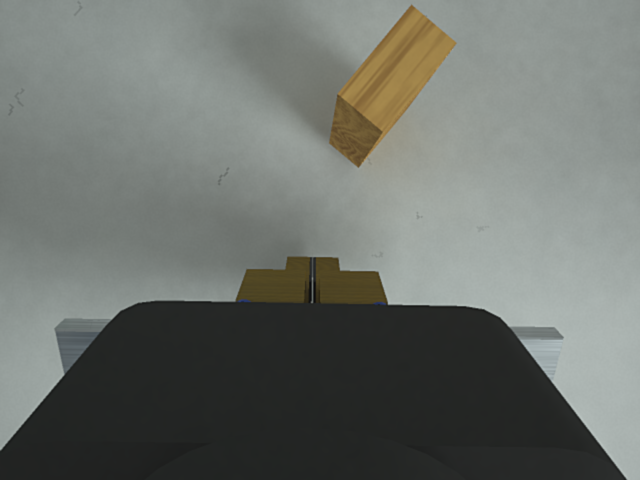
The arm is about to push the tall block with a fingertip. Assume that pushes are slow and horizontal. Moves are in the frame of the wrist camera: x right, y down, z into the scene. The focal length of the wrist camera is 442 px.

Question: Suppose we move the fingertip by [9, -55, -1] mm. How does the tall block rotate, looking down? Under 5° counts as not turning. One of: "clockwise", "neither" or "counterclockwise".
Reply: clockwise

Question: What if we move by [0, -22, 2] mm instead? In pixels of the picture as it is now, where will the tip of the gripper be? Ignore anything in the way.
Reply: [312, 218]

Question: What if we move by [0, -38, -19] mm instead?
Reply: [311, 166]

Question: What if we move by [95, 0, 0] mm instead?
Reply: [569, 277]
